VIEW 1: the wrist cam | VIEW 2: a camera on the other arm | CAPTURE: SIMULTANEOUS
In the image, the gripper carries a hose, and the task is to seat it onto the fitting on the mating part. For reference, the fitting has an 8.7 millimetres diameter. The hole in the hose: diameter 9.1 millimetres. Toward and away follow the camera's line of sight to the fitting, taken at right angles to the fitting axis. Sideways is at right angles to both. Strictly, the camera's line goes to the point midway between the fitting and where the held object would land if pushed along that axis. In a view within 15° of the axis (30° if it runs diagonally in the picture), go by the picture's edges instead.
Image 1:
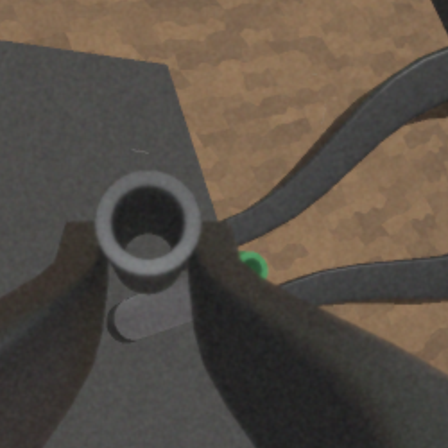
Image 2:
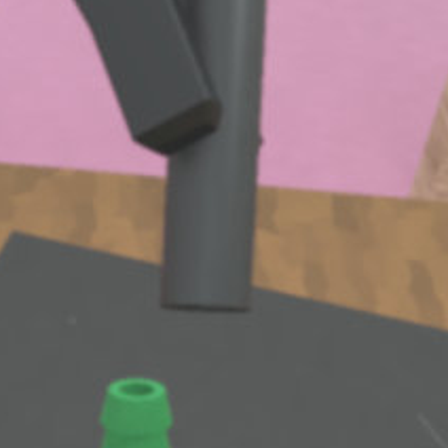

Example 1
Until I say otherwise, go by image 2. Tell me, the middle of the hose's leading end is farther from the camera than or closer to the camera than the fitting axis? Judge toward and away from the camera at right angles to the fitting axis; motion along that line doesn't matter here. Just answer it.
Farther

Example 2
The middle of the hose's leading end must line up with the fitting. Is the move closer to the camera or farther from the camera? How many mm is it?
21 mm closer

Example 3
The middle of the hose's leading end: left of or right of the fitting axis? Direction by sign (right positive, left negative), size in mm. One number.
8
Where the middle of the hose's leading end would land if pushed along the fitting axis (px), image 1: x=141, y=263
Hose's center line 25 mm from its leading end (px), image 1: x=148, y=245
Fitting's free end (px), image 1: x=252, y=269
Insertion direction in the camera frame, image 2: [-0.03, 0.92, 0.39]

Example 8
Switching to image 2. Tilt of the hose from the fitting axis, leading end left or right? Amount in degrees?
1 degree left
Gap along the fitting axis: 4 mm
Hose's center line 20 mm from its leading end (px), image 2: x=212, y=162
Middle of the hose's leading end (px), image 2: x=205, y=309
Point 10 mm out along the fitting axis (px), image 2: x=138, y=309
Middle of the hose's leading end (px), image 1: x=148, y=259

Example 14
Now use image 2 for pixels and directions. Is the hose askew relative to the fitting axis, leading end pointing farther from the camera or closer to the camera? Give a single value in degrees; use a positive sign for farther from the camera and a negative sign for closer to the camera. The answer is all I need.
-20

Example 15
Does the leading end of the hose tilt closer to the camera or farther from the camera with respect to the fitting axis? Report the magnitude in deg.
20 degrees closer
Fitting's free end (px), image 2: x=136, y=389
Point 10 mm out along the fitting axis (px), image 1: x=275, y=258
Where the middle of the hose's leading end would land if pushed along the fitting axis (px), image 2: x=203, y=336

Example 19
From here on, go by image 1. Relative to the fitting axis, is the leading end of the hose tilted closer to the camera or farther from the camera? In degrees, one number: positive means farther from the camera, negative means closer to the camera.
20

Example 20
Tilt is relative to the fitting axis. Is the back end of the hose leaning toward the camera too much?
Yes

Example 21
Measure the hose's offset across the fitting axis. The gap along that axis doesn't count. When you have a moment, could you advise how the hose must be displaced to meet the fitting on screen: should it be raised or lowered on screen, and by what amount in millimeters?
Lowered, 10 mm

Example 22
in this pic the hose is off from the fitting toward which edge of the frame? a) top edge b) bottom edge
a
